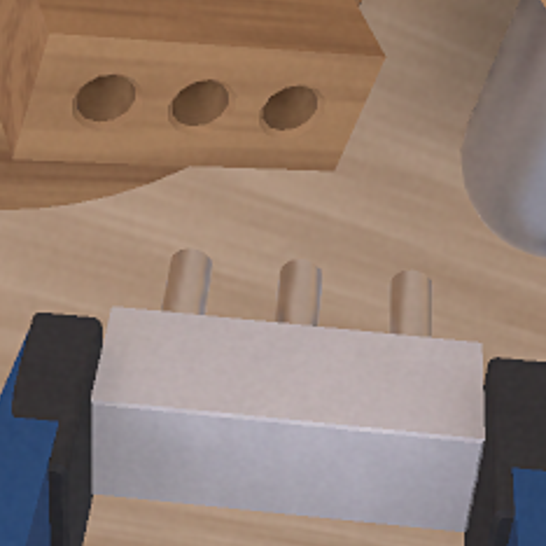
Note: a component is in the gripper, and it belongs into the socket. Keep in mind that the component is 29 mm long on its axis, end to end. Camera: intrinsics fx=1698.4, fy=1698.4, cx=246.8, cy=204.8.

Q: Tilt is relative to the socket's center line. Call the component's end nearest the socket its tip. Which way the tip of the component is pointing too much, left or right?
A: It points too much to the right.

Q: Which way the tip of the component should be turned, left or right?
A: It should be turned to the left.

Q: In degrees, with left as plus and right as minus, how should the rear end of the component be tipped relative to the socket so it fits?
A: -19°

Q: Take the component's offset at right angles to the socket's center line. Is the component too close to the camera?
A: No.

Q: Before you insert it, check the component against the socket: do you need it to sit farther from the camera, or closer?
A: Closer

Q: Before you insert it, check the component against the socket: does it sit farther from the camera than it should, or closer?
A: Farther

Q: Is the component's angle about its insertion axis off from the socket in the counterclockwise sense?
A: Yes.

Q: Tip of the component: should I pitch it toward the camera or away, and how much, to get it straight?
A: Toward, 14°

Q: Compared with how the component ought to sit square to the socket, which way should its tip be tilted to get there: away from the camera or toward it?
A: Toward it

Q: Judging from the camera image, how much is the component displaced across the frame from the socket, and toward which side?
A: 3 mm toward the right
